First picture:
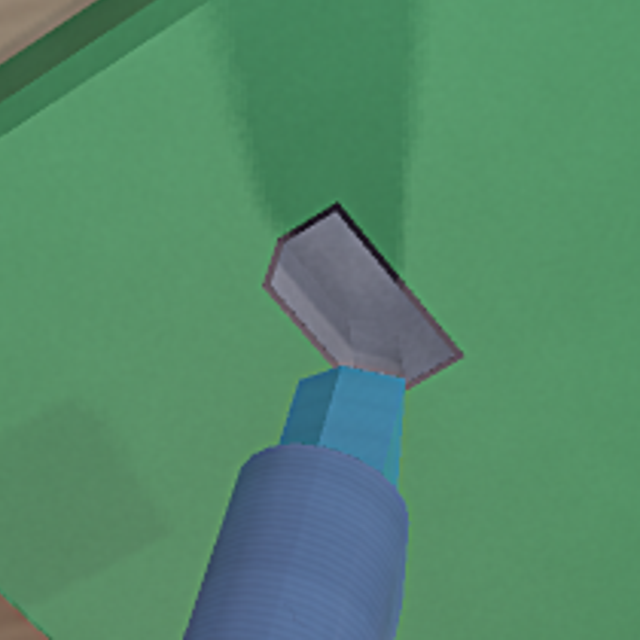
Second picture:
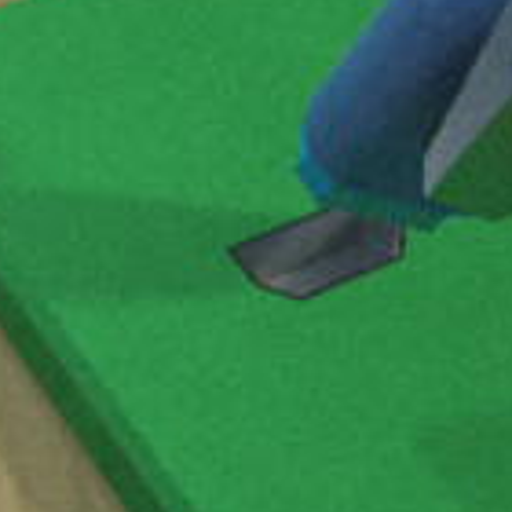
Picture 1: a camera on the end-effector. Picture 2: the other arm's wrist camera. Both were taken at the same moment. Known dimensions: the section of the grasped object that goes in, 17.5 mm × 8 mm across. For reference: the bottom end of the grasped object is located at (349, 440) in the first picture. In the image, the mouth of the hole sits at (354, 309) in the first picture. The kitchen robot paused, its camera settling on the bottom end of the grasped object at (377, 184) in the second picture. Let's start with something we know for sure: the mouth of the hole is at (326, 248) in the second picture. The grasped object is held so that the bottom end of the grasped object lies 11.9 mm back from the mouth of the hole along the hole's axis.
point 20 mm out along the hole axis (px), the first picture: (372, 484)
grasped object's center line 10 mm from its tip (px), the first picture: (318, 554)
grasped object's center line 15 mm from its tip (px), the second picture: (434, 121)
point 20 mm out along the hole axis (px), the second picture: (359, 118)
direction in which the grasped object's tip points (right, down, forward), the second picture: [-0.15, 0.37, 0.92]
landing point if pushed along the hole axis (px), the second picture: (356, 259)
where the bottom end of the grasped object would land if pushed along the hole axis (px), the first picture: (341, 341)

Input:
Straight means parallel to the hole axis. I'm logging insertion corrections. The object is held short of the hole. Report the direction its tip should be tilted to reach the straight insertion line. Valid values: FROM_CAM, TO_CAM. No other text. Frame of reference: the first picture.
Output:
FROM_CAM

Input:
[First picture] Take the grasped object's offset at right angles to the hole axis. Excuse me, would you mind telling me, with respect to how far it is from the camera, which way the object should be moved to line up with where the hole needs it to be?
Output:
Nearer the camera

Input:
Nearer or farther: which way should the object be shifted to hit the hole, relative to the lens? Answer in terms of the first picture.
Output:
Nearer

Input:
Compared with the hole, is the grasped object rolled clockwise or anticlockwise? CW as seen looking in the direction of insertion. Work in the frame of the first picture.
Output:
clockwise

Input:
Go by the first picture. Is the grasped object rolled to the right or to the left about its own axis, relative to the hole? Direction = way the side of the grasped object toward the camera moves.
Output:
right

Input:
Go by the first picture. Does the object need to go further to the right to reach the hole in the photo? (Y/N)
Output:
Y

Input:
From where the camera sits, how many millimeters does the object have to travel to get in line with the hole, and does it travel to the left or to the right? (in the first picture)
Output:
1 mm, to the right

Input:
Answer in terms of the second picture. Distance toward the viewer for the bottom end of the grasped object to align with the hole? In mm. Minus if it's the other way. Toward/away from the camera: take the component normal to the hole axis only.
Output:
-1

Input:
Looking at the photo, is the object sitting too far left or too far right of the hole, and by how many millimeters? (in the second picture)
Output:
Too far right, 3 mm

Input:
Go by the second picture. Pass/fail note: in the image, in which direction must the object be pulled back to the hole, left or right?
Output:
Left
